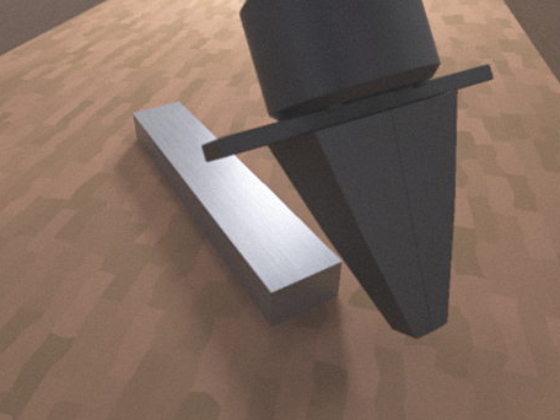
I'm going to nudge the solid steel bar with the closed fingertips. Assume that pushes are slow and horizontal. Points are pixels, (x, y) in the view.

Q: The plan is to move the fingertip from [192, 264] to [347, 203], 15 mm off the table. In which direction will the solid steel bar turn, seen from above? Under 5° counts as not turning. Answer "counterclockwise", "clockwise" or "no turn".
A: counterclockwise

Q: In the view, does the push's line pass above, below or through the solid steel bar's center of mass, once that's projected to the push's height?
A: Below it

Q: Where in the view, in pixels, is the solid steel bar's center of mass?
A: [212, 184]

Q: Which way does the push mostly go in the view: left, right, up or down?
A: right
